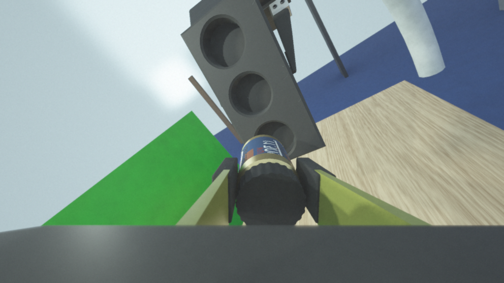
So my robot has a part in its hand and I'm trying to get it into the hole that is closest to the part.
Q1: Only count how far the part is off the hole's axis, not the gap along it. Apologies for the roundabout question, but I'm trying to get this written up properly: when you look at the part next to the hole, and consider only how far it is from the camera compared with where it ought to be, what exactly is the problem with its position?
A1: It's too far from the camera
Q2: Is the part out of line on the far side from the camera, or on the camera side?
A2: On the far side from the camera, 4 mm.
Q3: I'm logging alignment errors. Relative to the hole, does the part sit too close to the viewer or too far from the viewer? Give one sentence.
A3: It sits too far from the viewer.
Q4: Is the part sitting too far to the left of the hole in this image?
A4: Yes
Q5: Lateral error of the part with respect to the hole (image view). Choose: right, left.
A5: Left
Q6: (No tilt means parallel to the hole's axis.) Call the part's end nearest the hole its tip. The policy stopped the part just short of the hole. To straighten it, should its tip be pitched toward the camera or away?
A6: Its tip should be pitched toward the camera.
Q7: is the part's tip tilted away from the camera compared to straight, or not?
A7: yes
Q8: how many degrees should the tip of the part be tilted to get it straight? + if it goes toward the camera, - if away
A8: +6°
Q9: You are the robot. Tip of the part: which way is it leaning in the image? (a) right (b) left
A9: b
